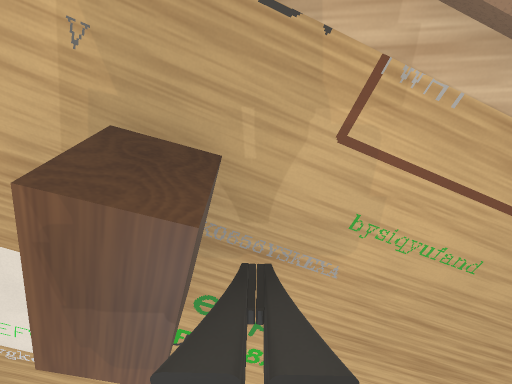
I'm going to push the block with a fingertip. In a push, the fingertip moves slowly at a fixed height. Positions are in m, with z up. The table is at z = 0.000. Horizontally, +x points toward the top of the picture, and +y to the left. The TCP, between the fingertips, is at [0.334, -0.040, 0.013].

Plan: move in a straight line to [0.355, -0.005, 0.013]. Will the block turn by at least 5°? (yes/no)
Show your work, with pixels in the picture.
The push goes from [256, 270] to [137, 215].
In the picture, it goes mostly left.
The center of mass is at [134, 255]. Projected to the push's height, it's at [142, 242].
The push's line passes above the center of mass.
Pushing left, above the center of mass, turns it counterclockwise.
Answer: yes
